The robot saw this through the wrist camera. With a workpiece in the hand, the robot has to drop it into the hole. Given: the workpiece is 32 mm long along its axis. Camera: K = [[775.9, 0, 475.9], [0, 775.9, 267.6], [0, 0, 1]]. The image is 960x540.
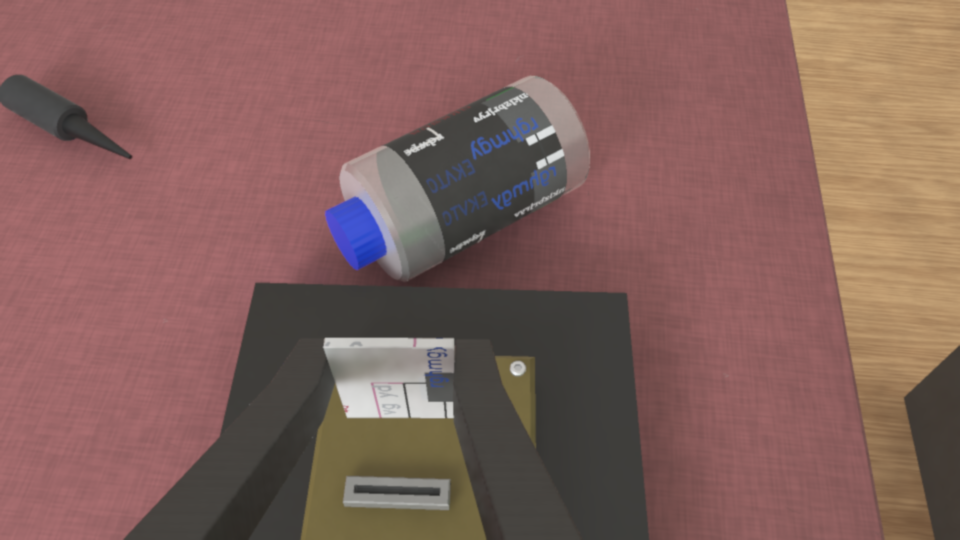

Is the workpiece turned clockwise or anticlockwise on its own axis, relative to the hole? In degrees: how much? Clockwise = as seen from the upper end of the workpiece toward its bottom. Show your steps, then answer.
Across its bottom, its midline runs from (347, 413) to (457, 413)
Matched to the hole, that would run from (347, 411) to (457, 415)
So it's rolled about 2° anticlockwise
=> 2 degrees anticlockwise
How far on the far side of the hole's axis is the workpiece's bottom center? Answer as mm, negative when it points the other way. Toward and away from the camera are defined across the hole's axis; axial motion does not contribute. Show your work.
Bottom at (402, 413), hole at (397, 490)
Gap along the axis ≈ 56.8 mm
Pushed straight in, it lands at (418, 496)
Its miss has a component of 11.8 px nearer to the camera
Scale that way ≈ 3.49 px/mm
Offset = 11.8 / 3.49 = 3.4 mm
=> -3.4
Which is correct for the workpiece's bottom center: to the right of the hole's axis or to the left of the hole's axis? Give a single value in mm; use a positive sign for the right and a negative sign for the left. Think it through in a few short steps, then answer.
Bottom at (402, 413), hole at (397, 490)
Gap along the axis ≈ 56.8 mm
Pushed straight in, it lands at (418, 496)
Its miss has a component of 19.5 px to the right
Scale that way ≈ 3.61 px/mm
Offset = 19.5 / 3.61 = 5.4 mm
=> 5.4
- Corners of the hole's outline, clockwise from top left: (354, 484), (440, 487), (440, 496), (353, 493)
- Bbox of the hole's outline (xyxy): [353, 484, 440, 496]
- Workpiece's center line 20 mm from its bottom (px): (394, 372)
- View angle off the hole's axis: 19 degrees
